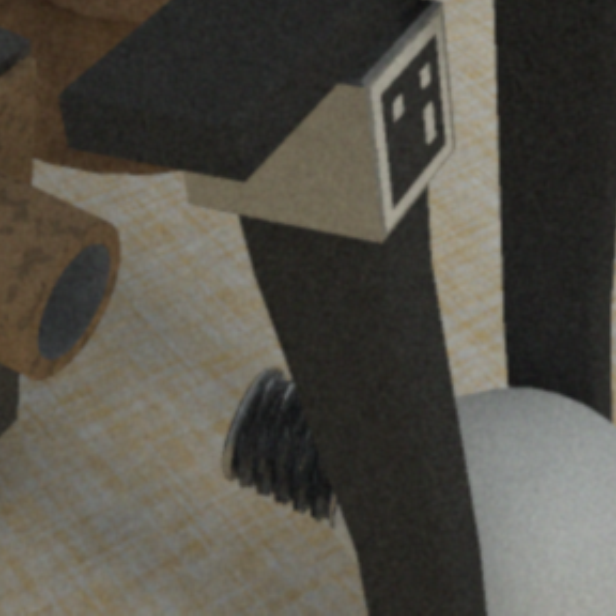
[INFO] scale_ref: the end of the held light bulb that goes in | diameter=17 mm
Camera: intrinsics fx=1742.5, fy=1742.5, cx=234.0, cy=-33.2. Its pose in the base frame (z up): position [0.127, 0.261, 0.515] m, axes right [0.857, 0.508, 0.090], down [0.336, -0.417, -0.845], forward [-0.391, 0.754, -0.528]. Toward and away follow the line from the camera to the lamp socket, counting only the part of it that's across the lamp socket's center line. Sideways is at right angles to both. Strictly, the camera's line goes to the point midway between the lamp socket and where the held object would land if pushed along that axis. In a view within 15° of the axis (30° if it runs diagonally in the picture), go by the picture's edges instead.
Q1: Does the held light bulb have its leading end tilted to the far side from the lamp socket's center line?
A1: no
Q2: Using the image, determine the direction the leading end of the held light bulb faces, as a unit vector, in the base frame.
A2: [-1.00, -0.06, 0.00]
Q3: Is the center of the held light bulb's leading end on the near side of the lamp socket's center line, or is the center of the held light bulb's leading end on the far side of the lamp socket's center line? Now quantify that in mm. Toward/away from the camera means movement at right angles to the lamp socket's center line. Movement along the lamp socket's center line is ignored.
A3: 4.4 mm to the far side
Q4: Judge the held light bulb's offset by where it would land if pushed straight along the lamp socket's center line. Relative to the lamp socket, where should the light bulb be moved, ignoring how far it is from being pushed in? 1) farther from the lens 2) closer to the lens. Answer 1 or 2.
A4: 2
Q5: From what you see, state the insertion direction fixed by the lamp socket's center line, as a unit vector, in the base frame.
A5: [-1.00, 0.00, 0.00]
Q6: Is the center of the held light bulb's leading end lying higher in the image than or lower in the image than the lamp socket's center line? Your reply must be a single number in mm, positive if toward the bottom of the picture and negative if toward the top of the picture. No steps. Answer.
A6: 3.9
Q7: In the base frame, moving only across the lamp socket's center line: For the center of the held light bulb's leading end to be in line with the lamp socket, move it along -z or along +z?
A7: +z
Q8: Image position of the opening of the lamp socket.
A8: [74, 301]
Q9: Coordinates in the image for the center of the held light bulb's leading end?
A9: [247, 421]
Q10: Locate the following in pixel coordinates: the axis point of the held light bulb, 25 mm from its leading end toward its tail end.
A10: [416, 496]
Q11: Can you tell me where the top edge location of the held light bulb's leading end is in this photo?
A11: [269, 368]
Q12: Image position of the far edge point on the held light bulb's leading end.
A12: [260, 426]
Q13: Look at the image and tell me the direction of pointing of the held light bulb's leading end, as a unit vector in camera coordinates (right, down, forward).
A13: [-0.89, -0.31, 0.35]
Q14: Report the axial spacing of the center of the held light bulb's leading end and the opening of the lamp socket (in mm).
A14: 29.0
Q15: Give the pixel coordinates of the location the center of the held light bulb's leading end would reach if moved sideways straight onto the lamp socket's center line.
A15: [251, 390]
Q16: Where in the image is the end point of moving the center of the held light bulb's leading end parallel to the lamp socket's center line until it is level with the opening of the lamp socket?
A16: [73, 332]
